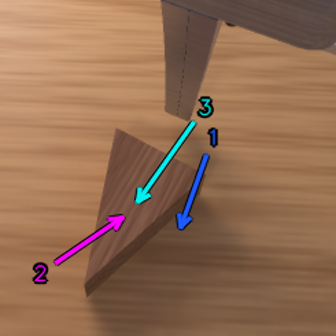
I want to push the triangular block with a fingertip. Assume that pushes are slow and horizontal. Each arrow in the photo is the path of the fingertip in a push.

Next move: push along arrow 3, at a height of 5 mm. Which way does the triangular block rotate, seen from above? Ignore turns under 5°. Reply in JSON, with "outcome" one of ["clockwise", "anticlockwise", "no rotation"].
{"outcome": "no rotation"}
